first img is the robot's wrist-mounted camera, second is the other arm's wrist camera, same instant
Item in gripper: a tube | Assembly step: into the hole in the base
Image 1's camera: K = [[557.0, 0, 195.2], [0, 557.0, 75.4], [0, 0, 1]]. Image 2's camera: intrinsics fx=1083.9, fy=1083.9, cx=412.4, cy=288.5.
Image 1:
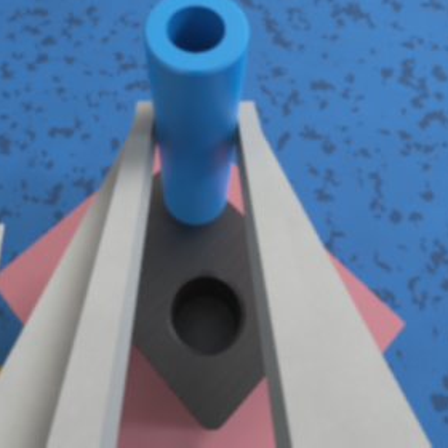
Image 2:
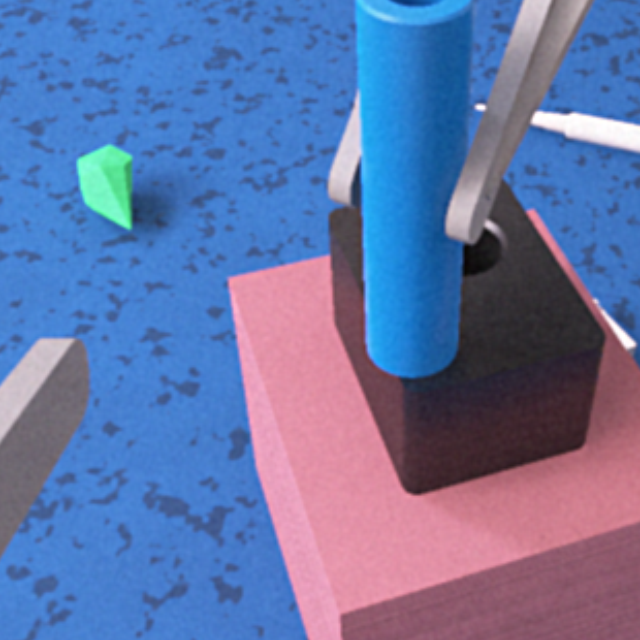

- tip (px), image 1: (195, 193)
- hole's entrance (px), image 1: (206, 311)
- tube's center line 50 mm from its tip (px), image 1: (195, 105)
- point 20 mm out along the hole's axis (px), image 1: (207, 295)
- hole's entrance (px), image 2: (461, 244)
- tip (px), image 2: (412, 343)
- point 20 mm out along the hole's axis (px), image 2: (465, 170)
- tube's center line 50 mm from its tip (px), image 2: (414, 134)
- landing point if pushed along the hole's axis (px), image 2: (412, 343)
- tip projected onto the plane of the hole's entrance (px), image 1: (195, 193)
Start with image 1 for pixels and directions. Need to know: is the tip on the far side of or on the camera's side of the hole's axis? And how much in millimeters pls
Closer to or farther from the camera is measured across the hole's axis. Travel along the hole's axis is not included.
far side, 30.9 mm
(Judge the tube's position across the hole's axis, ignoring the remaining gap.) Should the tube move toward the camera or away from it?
toward
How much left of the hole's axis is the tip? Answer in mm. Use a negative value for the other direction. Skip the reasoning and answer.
3.6
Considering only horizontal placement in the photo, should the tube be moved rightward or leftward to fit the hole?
It should be moved rightward.
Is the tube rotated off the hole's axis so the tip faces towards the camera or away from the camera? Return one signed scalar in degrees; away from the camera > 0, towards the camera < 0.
0
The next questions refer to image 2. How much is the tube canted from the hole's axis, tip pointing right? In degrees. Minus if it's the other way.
0
